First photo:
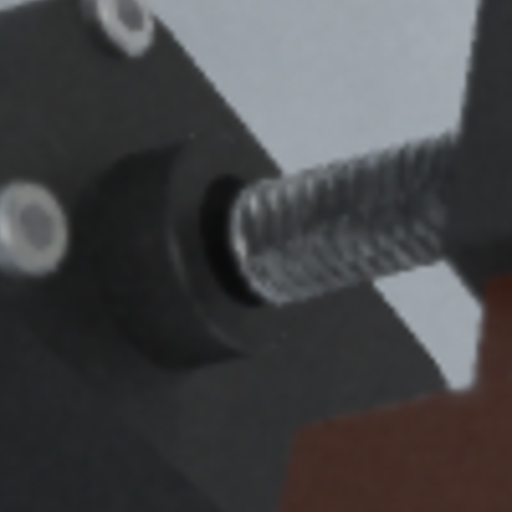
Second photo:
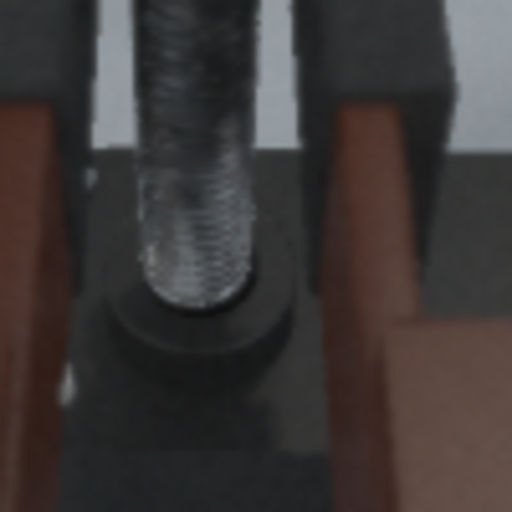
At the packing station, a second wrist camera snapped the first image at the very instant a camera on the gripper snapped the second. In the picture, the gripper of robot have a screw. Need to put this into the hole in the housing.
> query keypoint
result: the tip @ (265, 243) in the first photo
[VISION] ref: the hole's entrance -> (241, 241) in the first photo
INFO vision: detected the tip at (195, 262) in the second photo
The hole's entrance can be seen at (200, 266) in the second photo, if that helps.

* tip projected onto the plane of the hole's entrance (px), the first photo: (234, 252)
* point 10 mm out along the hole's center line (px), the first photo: (351, 211)
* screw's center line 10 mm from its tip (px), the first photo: (378, 214)
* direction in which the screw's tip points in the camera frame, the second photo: [-0.02, 0.70, 0.71]
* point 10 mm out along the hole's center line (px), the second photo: (200, 202)
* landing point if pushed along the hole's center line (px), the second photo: (195, 280)
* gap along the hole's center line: 2.8 mm
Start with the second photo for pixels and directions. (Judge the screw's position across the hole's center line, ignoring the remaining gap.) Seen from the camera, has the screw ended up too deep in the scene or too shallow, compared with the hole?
Too shallow
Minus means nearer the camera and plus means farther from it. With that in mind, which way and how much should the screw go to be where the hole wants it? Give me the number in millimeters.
+1.5 mm
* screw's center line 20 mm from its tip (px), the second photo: (195, 122)
